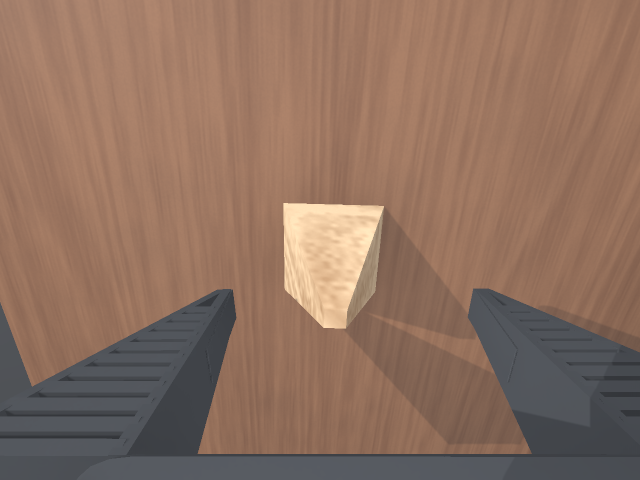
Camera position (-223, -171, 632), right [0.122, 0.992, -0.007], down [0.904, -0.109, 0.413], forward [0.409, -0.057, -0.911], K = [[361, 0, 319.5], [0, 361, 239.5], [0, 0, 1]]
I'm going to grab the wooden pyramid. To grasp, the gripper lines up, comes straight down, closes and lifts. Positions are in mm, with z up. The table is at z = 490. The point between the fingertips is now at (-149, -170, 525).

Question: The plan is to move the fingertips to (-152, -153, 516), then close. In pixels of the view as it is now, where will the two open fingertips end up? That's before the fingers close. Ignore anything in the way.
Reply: (282, 278) and (508, 277)

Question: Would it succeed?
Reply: Yes.

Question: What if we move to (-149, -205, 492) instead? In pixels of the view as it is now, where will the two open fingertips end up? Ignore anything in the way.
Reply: (174, 268) and (361, 267)

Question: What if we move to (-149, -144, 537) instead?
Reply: (305, 317) and (567, 316)

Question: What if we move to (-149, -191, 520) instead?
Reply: (181, 300) and (405, 299)
